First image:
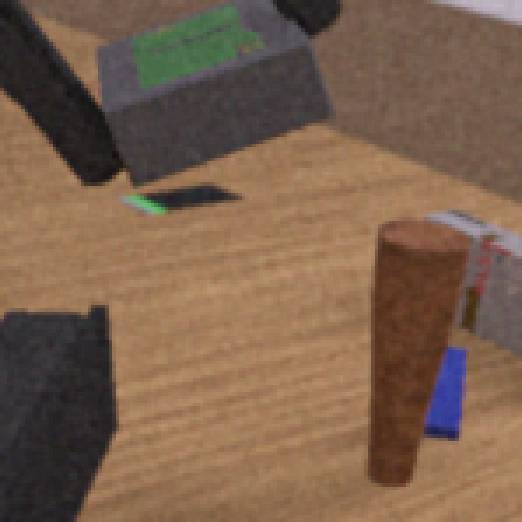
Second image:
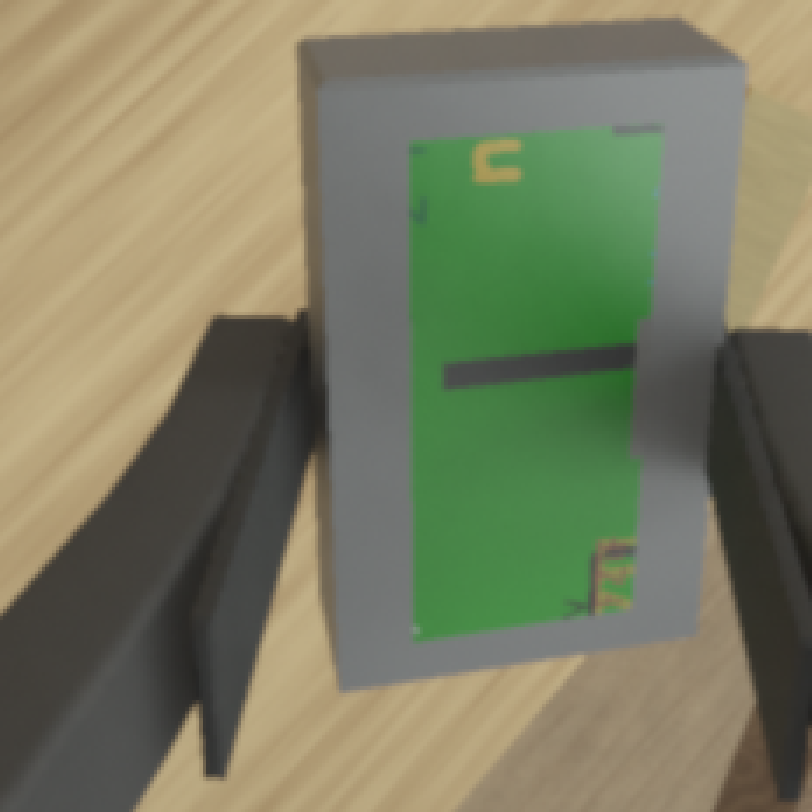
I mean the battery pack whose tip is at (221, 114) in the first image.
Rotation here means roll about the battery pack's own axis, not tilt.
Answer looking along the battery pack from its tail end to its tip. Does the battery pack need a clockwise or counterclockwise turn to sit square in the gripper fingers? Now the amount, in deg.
16 deg clockwise

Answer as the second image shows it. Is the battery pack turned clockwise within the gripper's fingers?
no

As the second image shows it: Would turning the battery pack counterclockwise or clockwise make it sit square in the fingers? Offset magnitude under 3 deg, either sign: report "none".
clockwise

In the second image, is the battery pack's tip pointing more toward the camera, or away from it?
away

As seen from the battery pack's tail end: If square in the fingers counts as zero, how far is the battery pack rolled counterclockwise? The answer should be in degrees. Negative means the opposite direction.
16
